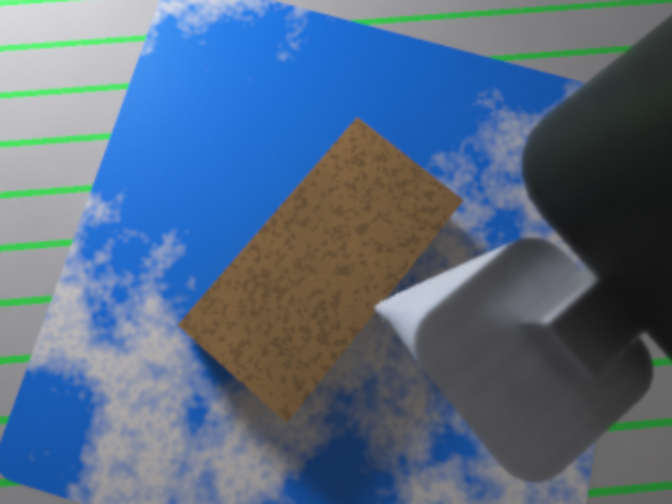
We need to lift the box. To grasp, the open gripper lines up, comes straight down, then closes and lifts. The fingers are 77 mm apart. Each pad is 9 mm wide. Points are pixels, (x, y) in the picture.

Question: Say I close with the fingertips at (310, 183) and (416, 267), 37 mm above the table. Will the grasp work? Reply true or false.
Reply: false
